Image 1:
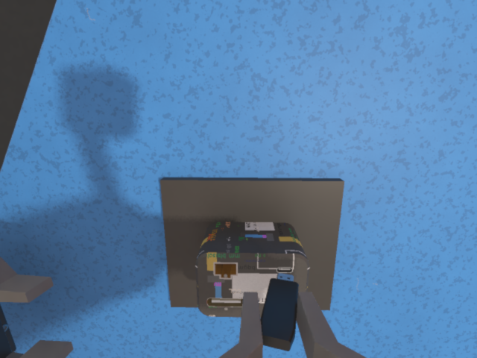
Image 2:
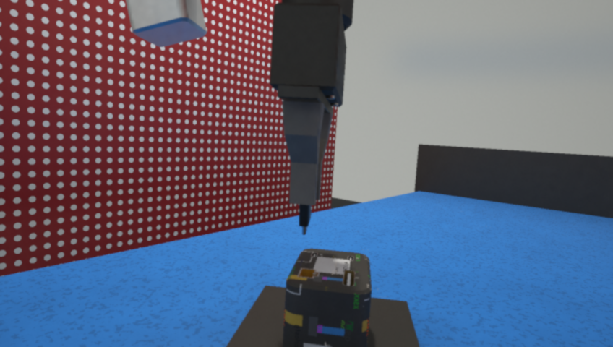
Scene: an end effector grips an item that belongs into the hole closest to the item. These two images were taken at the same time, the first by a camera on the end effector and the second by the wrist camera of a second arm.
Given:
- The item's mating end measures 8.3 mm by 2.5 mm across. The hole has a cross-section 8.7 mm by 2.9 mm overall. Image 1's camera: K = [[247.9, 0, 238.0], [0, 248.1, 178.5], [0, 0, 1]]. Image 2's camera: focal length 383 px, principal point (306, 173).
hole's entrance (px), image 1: (284, 270)
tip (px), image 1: (285, 275)
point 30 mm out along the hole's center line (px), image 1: (294, 310)
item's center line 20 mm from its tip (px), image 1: (281, 304)
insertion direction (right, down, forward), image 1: [0.03, -0.26, 0.97]
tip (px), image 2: (304, 231)
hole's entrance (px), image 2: (314, 254)
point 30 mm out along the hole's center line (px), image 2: (317, 207)
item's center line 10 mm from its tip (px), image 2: (305, 217)
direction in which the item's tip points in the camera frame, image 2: [-0.03, 0.94, 0.34]
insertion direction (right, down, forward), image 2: [-0.06, 0.99, 0.10]
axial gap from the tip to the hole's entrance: 14.5 mm
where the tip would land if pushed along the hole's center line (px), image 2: (303, 254)
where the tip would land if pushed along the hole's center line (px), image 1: (281, 259)
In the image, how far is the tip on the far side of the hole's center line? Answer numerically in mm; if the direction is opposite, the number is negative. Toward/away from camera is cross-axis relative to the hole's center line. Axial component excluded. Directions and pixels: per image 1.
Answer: -7.1
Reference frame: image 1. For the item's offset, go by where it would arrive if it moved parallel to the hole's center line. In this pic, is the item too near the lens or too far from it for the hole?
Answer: Too near
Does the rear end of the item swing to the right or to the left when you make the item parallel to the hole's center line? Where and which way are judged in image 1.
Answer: right
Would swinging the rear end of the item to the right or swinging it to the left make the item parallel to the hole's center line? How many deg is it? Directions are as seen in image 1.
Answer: 14 degrees right
